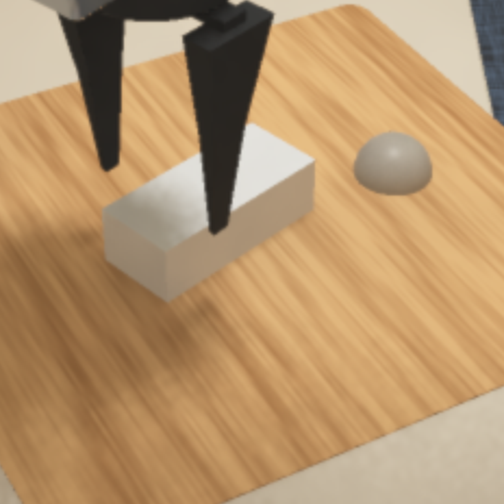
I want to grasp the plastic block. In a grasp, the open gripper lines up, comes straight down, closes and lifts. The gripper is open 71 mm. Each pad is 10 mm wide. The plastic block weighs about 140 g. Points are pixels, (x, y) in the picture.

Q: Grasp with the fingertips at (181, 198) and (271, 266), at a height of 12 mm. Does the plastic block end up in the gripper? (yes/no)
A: no
